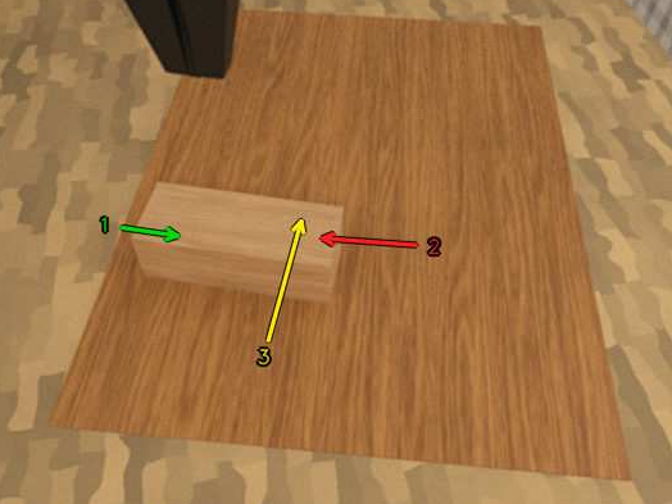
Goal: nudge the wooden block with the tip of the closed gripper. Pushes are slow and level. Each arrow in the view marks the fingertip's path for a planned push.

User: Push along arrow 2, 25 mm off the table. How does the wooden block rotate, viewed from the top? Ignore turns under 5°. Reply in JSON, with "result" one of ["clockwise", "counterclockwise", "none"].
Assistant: {"result": "none"}

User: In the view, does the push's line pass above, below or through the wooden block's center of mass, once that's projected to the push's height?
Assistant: Through it

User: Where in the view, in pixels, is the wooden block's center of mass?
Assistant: [242, 242]

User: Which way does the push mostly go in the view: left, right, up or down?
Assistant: left

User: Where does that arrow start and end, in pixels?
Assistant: From [415, 245] to [322, 238]
